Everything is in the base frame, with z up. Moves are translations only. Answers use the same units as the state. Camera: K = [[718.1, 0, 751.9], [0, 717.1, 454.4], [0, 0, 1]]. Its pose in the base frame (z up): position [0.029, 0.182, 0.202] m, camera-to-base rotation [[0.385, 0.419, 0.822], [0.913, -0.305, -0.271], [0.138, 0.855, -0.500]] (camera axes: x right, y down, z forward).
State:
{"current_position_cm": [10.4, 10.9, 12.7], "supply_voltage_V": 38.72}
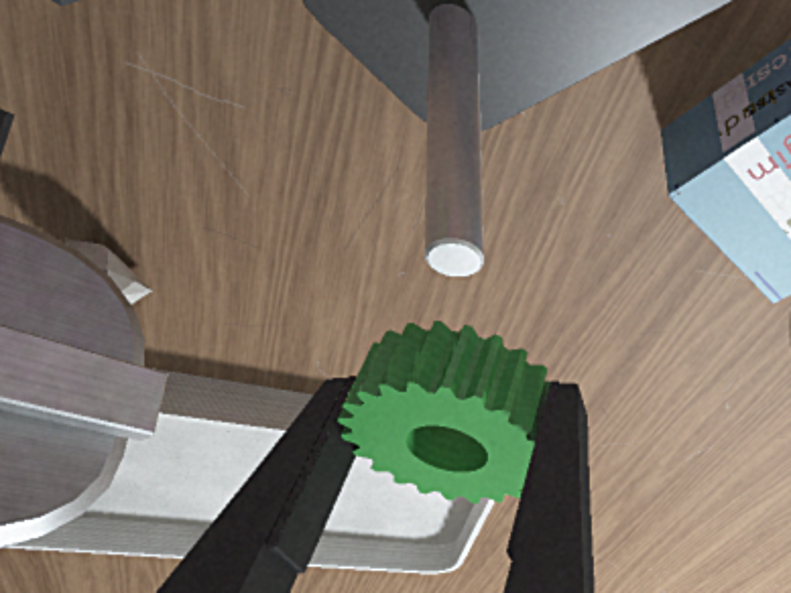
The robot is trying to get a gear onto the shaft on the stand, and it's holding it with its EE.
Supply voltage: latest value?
38.72 V
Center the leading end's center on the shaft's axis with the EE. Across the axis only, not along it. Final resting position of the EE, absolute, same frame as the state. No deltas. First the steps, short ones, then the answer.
Now at [10.4, 10.9, 12.7]
Move by [-0.6, 0.2, 0.1]
x: 10.4 - 0.6 = 9.8
y: 10.9 + 0.2 = 11.1
z: 12.7 + 0.1 = 12.8
Final answer: [9.8, 11.1, 12.8]
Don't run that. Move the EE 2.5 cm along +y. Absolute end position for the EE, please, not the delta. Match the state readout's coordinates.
[10.4, 13.4, 12.7]
